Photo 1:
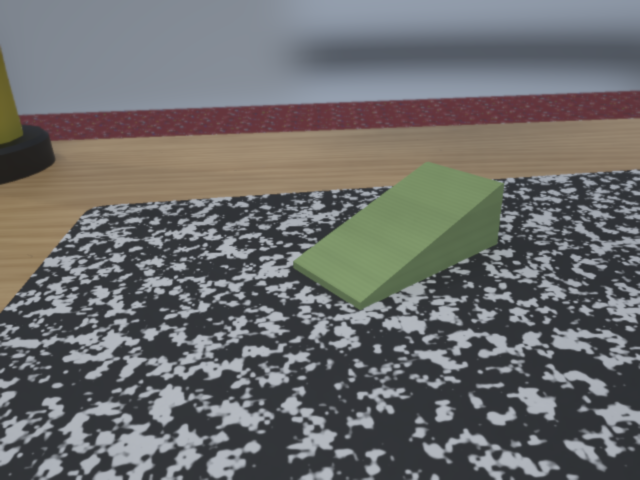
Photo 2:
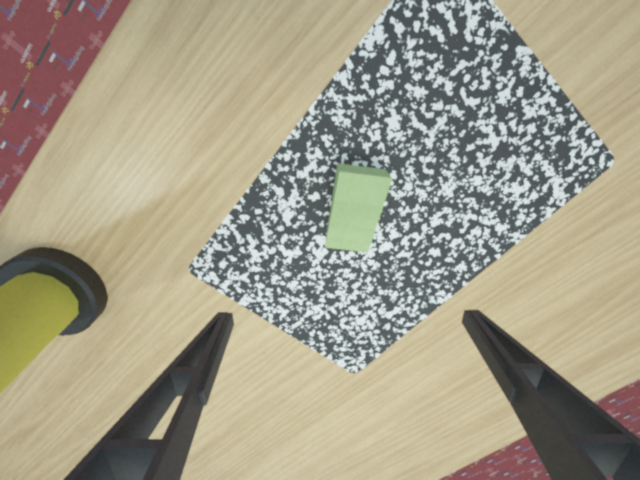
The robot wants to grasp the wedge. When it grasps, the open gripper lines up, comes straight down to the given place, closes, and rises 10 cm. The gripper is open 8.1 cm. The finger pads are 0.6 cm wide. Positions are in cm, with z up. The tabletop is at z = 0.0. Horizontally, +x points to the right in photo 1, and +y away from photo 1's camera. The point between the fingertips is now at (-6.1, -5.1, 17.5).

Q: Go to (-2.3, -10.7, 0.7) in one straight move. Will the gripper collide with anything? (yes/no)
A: yes
